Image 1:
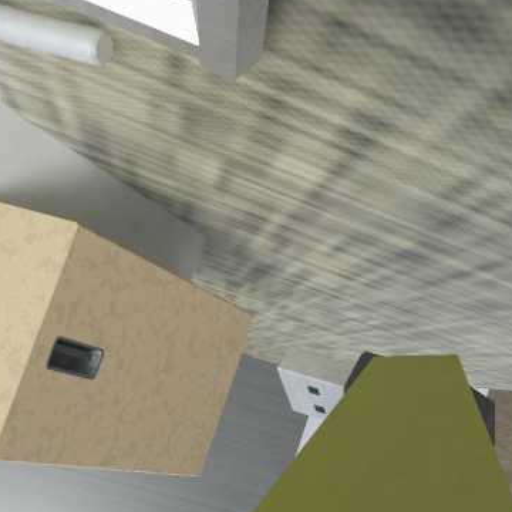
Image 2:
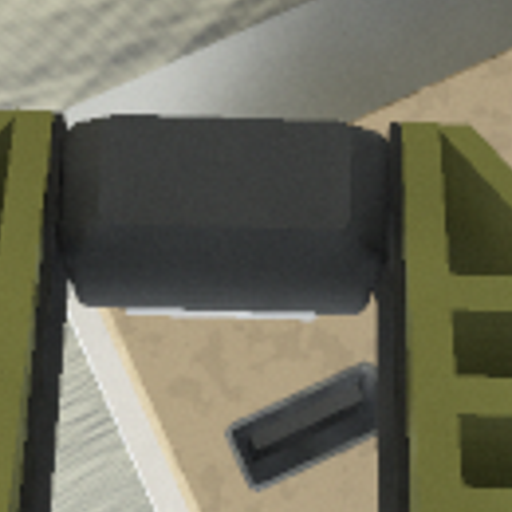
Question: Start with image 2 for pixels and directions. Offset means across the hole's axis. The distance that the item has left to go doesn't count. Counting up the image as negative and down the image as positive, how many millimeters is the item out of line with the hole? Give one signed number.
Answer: -4 mm
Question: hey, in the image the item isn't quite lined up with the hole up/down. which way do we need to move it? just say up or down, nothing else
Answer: down
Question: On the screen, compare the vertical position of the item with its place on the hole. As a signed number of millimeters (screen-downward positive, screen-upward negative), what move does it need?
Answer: +4 mm
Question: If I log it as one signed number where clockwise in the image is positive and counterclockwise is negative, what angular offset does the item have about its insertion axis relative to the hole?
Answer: 27°
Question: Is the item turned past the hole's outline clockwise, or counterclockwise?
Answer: clockwise
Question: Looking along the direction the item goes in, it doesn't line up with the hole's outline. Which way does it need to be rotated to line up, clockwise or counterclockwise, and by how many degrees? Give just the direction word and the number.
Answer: counterclockwise 27
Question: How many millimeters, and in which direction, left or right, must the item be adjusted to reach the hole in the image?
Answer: 7 mm, right
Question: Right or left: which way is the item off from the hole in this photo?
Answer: It's off to the left.
